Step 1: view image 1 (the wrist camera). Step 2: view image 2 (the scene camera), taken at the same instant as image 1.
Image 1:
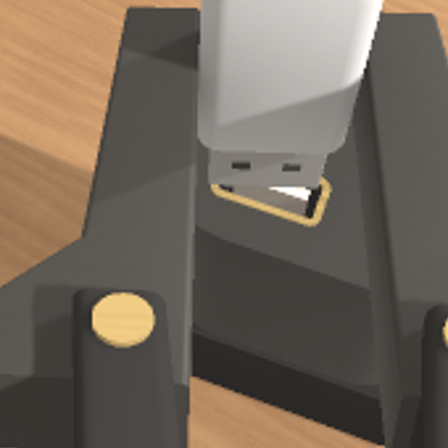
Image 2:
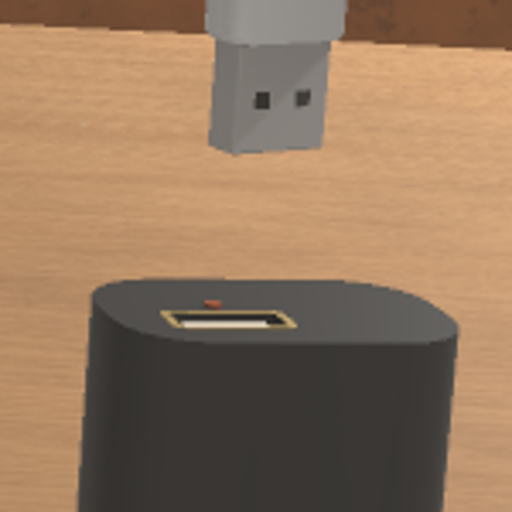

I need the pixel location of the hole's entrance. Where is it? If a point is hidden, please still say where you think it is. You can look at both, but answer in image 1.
[270, 187]
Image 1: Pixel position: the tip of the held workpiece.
[263, 168]
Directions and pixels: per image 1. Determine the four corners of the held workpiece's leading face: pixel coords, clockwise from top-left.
[209, 148], [318, 151], [318, 189], [208, 185]
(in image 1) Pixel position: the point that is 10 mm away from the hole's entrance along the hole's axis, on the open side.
[275, 154]
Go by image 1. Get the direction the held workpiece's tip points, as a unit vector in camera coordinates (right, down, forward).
[0.08, 0.44, 0.89]
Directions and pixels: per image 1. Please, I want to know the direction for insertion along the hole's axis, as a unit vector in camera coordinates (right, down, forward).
[0.08, 0.44, 0.89]
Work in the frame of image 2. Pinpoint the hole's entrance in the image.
[228, 319]
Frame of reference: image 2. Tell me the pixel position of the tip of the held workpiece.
[265, 147]
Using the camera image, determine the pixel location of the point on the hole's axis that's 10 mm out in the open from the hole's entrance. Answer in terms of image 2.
[235, 231]
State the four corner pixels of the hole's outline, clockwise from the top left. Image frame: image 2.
[167, 313], [274, 313], [290, 326], [181, 326]
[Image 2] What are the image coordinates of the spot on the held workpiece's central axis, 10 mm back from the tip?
[272, 55]
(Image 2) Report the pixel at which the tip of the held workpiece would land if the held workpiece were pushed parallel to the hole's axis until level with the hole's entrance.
[250, 338]
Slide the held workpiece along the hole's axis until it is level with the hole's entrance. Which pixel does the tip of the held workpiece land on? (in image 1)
[253, 236]
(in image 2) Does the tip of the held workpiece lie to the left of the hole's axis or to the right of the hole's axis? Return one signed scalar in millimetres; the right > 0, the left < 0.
2.5
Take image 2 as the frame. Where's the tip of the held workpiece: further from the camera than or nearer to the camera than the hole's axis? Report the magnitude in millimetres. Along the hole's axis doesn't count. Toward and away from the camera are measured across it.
Nearer, 6.6 mm
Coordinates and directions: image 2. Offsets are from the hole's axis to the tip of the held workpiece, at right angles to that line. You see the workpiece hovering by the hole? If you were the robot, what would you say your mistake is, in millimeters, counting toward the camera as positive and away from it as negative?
+6.6 mm
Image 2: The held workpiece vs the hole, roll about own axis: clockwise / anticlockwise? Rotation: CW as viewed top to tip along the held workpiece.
Anticlockwise
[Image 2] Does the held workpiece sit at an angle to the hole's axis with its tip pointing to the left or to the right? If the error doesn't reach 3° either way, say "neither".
neither
